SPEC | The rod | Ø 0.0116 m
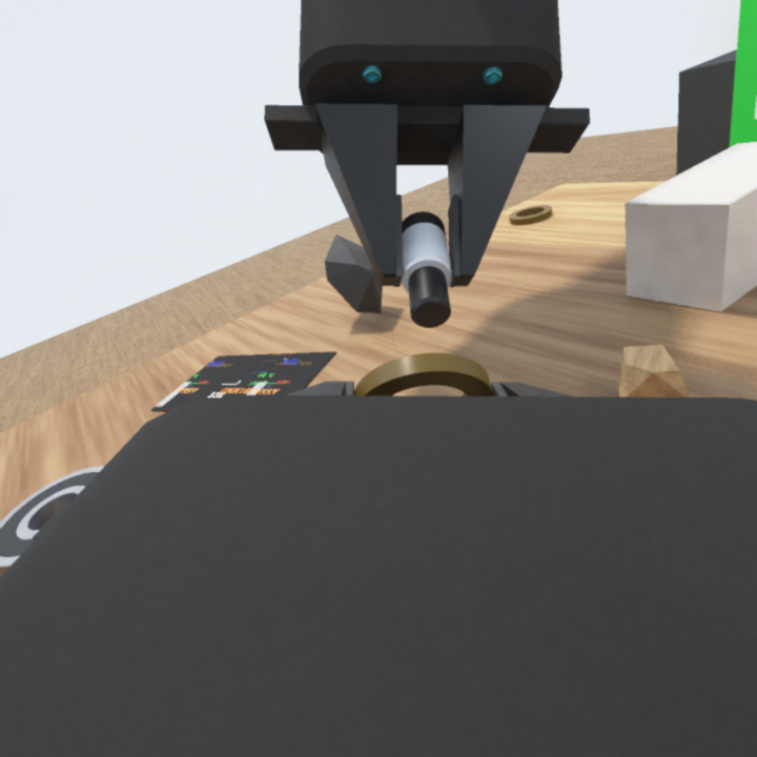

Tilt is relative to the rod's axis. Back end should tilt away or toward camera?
toward

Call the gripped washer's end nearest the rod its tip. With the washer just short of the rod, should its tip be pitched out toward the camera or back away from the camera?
Back away from the camera

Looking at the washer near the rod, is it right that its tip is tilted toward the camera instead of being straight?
Yes

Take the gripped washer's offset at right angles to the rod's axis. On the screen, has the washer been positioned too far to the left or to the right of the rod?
It has been positioned too far to the left.

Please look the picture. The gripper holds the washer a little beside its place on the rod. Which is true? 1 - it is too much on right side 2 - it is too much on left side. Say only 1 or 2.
2

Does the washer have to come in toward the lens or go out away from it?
out

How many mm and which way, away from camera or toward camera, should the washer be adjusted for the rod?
7.3 mm away from the camera.

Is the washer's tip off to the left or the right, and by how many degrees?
The left, 3.5°
